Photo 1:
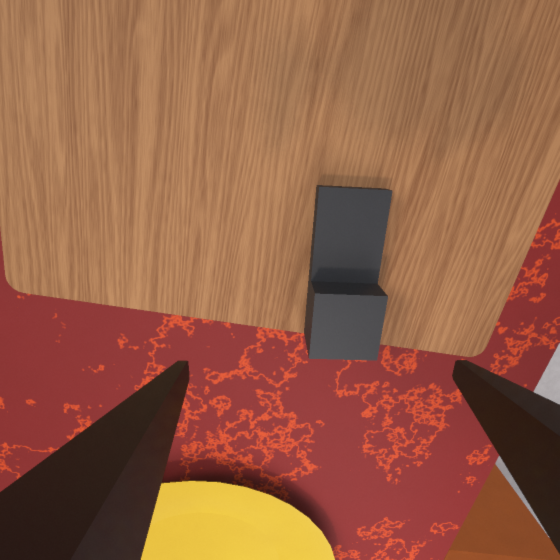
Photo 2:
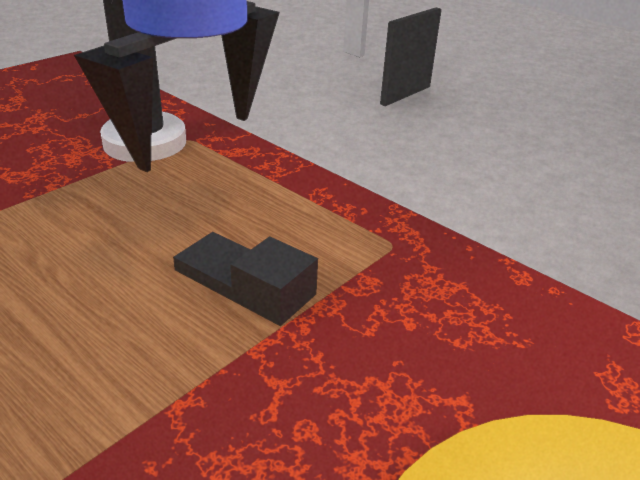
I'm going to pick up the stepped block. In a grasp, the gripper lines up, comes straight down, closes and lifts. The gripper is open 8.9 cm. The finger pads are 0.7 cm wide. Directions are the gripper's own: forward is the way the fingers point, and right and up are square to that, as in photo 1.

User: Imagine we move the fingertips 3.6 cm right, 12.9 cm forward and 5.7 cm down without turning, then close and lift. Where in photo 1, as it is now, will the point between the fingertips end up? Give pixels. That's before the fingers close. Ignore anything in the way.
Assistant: (341, 331)

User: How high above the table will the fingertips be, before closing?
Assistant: 0.6 cm

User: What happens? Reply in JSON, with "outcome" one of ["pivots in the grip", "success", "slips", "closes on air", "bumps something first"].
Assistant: {"outcome": "success"}
